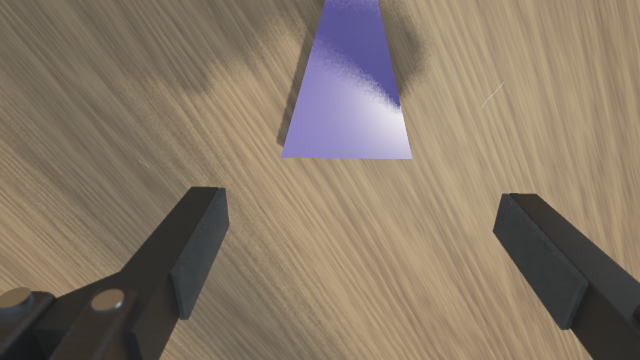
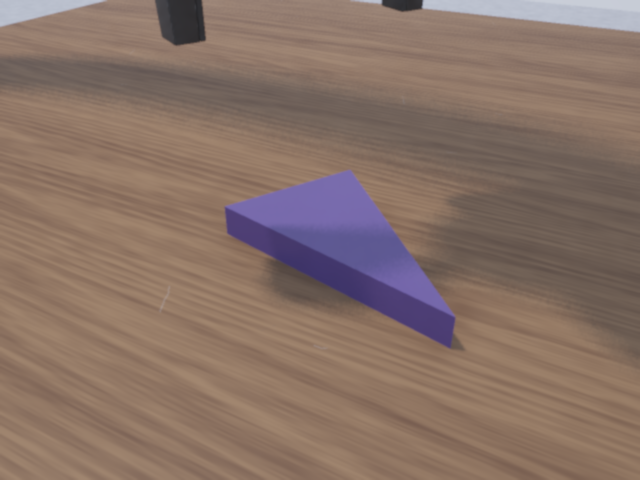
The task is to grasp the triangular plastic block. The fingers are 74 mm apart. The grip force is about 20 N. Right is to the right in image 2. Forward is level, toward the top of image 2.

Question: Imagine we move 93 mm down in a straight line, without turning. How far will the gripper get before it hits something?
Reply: About 82 mm
